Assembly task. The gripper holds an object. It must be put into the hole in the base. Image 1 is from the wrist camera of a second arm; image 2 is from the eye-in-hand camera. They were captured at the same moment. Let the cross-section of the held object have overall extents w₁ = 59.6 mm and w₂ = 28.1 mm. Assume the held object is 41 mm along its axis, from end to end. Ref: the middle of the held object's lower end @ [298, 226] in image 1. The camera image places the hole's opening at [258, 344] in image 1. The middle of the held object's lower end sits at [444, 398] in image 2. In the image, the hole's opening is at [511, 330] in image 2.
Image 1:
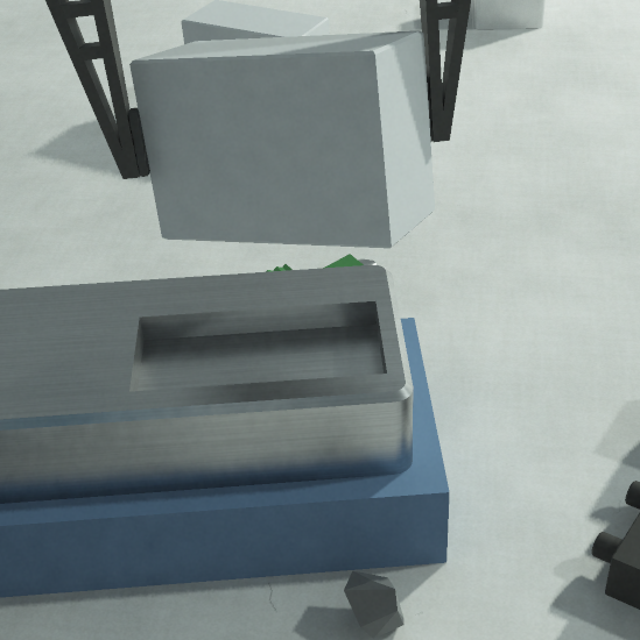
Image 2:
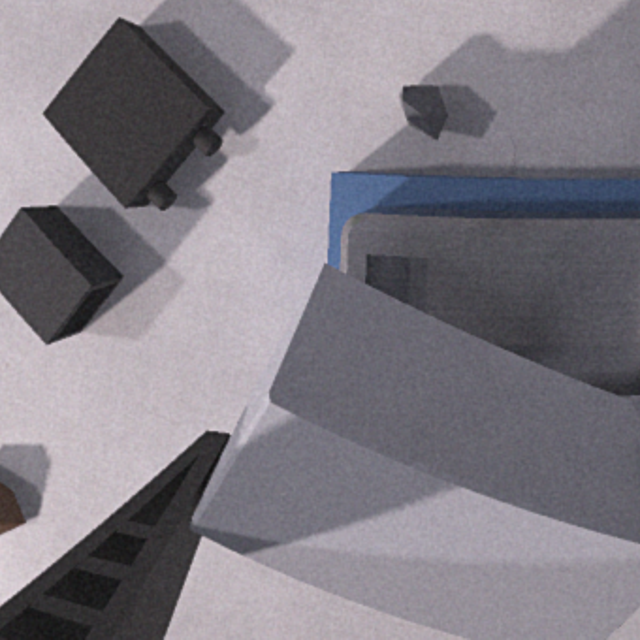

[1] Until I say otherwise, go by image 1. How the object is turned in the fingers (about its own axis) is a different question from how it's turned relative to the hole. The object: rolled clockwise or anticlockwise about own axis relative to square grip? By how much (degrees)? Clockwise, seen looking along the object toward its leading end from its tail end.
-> clockwise, 29°
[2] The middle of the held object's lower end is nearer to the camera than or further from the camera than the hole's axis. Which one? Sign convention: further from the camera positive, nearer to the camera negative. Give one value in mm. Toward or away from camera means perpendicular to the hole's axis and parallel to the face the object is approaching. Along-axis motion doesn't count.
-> +5.5
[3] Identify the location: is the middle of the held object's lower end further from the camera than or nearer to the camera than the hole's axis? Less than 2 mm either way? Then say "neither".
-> further
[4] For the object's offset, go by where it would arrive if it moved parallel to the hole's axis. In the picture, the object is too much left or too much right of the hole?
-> Too much right
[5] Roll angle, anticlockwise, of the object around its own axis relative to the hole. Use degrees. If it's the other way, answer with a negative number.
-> -27
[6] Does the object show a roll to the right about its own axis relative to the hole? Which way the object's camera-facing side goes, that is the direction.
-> no
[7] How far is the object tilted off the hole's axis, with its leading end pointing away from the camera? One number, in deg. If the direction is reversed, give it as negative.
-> -15
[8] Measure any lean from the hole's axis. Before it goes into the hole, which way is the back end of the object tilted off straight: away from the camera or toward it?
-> The back end is tilted 15° away from the camera.
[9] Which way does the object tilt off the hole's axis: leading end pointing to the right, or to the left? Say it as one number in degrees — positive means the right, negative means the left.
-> +2
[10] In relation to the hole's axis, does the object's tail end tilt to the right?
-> no
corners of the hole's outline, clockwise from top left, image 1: [139, 316], [375, 301], [387, 373], [129, 391]
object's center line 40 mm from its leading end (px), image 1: [276, 52]
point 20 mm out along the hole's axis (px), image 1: [251, 278]
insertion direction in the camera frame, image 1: [0.03, 0.75, 0.66]
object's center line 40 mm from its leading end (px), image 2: [442, 556]
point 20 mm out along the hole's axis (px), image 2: [515, 354]
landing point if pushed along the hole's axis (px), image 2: [451, 354]
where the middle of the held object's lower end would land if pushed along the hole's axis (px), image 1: [306, 327]
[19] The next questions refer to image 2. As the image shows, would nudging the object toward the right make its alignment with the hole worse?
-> No
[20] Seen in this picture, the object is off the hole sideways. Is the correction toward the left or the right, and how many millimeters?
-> Toward the right, 12.6 mm
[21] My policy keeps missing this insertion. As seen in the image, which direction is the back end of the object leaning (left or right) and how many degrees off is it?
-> Right, 2 degrees
